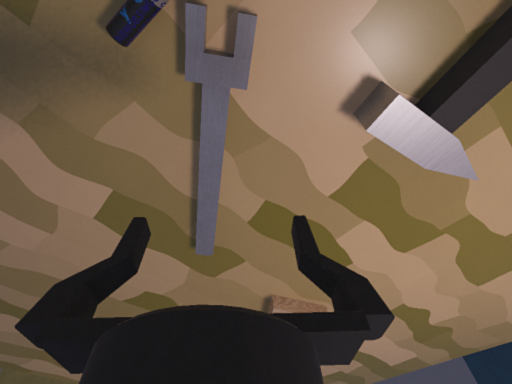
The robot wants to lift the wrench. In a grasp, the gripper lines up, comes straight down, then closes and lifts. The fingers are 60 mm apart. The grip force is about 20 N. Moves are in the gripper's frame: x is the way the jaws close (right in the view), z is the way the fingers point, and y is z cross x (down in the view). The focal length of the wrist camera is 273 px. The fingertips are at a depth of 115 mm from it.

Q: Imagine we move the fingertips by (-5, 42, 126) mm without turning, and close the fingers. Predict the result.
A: It's held firmly, and lifts cleanly.

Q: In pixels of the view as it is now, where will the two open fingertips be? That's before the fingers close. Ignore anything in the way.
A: (192, 154) and (261, 154)

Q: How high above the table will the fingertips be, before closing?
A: 6 mm

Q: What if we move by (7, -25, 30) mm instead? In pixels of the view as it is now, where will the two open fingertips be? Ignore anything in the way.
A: (170, 138) and (304, 138)

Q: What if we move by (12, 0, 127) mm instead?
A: (207, 107) and (284, 107)

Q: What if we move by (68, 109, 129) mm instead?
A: (271, 208) and (328, 208)

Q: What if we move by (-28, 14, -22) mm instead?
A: (68, 295) and (226, 291)
